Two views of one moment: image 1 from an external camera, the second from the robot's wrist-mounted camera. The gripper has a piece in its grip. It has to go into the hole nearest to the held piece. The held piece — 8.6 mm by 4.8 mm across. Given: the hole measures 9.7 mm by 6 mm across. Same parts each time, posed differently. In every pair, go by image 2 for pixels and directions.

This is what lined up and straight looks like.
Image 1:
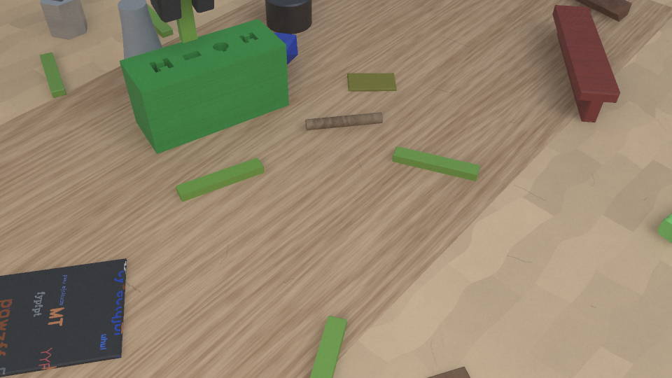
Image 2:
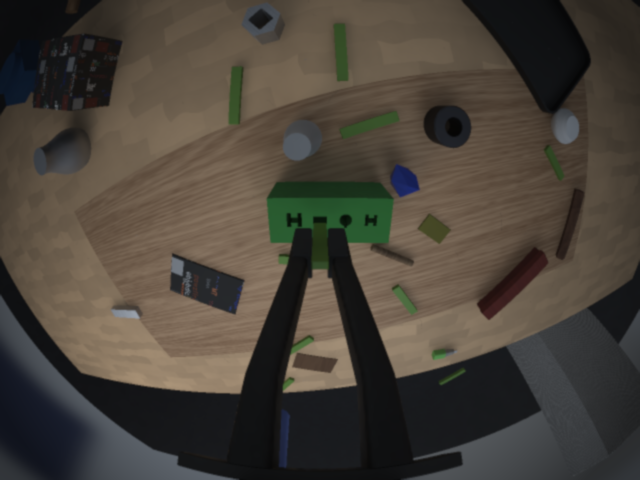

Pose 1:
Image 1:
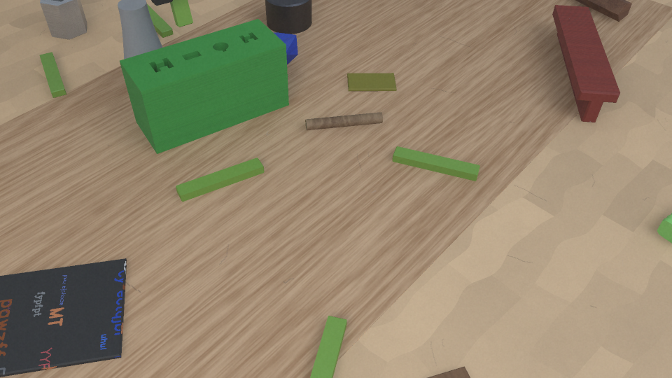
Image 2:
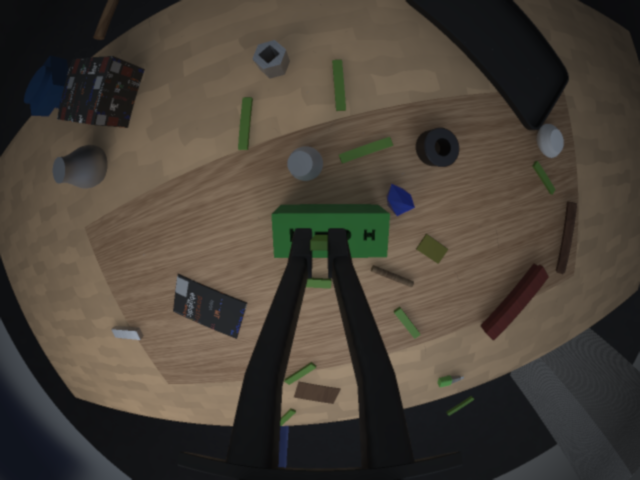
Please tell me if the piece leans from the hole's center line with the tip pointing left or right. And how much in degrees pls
1 degree right
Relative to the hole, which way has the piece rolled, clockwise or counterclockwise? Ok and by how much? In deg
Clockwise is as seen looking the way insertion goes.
0 degrees
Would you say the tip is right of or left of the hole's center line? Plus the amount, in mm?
0 mm
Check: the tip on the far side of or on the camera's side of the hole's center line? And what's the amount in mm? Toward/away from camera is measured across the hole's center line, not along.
3 mm to the camera's side
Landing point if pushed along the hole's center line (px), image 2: (321, 231)
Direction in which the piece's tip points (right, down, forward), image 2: [0.03, -0.08, 1.00]
